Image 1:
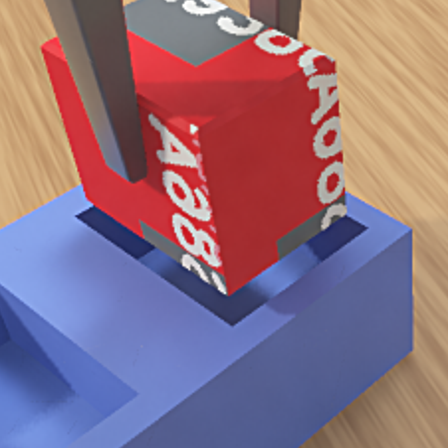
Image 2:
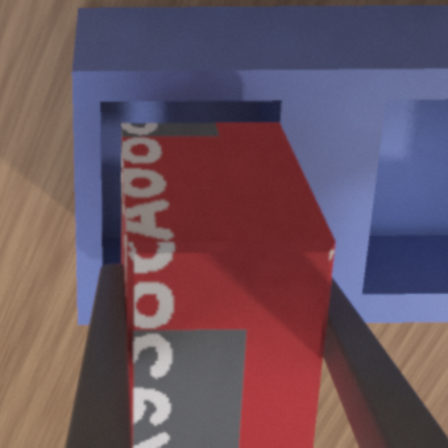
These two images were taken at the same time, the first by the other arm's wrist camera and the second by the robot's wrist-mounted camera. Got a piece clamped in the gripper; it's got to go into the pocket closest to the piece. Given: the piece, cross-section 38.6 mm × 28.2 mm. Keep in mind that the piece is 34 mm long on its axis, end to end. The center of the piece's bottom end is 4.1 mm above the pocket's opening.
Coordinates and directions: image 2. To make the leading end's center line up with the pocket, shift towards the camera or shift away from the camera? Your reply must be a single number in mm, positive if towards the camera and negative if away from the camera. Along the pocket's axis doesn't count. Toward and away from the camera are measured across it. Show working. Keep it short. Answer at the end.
Image 2: leading end at (196, 211), pocket at (187, 203)
Image 1: leading end at (216, 210), pocket at (221, 222)
Let g be the gap along the axis, d the offset away from image 2's camera, and s the offset to the right in image 2
s ≈ 1.3 mm
In image 2 it looks 1.8 mm out along the axis: 0.59 g + 0.81 d - 0.01 s = 1.8
In image 1 it looks -0.4 mm across the axis (right is positive): -0.72 d - 0.7 s = -0.4
Solving: g = 4.0 mm, d = -0.7 mm
So: -0.7
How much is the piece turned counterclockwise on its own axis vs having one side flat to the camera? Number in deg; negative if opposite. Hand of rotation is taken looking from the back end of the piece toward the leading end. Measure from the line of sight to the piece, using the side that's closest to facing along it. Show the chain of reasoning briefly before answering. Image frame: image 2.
Across its leading end, its midline runs from (126, 212) to (266, 211)
Square to the camera, that would run from (127, 224) to (265, 199)
So it's rolled about 11° clockwise
So: -11
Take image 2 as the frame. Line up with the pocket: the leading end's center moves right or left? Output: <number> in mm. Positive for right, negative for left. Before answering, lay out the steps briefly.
Leading end at (196, 211), pocket at (187, 203)
Gap along the axis ≈ 4.1 mm
Pushed straight in, it lands at (193, 198)
Its miss has a component of 6.7 px right
Scale that way ≈ 5.19 px/mm
Offset = 6.7 / 5.19 = 1.3 mm
So: -1.3
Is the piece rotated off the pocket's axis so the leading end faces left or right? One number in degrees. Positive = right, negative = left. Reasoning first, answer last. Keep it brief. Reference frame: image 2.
Leading end at (196, 211)
30 mm back along its center line: (222, 339)
If it were straight, that would be at (222, 339)
The difference has a component of 0.3 px left
At about 6.83 px/mm, that's 0.3 / 6.83 = 0.0 mm
Its back end leans asin(0.0 / 30) = 0° that way
So: 0
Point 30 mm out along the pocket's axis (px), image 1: (195, 84)
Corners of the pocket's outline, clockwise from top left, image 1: (74, 216), (211, 136), (368, 228), (232, 327)
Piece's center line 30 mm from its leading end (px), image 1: (189, 68)
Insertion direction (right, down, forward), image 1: [-0.01, 0.72, 0.70]
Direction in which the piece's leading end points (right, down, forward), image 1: [-0.01, 0.72, 0.70]
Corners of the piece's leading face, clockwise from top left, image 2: (126, 125), (272, 124), (260, 291), (126, 292)
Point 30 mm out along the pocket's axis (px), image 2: (210, 322)
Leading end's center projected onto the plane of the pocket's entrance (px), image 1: (219, 227)
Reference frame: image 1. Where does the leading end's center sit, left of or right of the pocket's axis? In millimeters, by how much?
Left, 0.4 mm
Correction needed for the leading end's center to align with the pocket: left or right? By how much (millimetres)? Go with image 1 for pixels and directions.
Right, 0.4 mm
